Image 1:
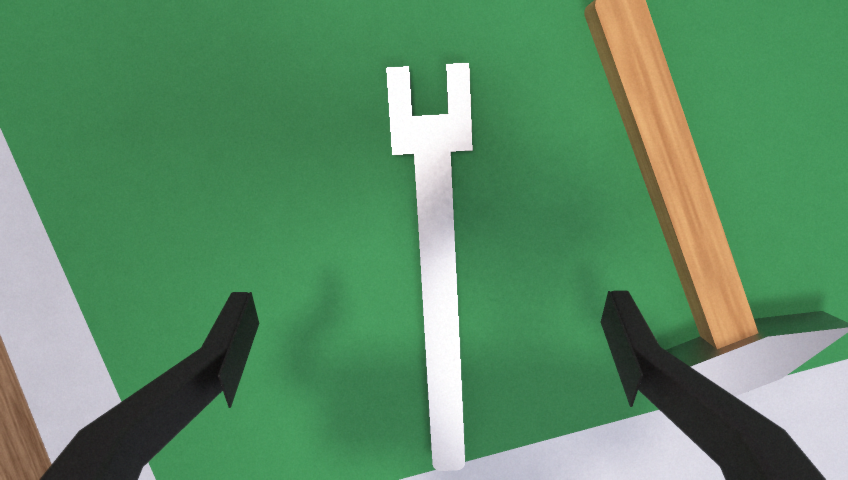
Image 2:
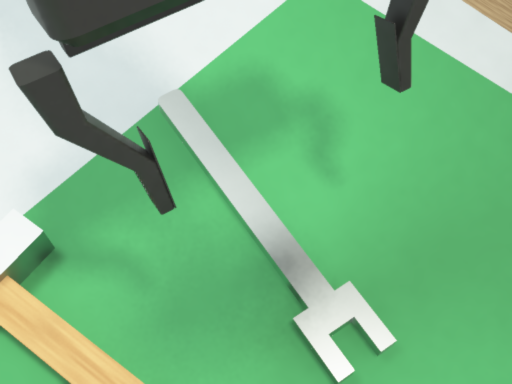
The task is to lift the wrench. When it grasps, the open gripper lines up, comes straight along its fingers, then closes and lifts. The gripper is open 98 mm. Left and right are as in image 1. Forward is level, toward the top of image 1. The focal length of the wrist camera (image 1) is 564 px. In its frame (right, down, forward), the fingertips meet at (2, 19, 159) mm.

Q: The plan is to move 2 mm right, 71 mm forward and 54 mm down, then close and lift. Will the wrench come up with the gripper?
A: No
